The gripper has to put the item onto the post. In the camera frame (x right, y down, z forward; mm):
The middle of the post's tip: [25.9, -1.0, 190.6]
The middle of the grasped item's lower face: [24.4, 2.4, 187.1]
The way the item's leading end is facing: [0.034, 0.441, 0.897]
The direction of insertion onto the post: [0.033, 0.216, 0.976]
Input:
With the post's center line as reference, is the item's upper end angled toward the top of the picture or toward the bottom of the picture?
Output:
up

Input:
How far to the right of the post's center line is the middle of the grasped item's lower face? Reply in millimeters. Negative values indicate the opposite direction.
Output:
-1.4

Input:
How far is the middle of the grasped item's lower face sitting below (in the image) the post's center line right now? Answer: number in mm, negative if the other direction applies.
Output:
4.1
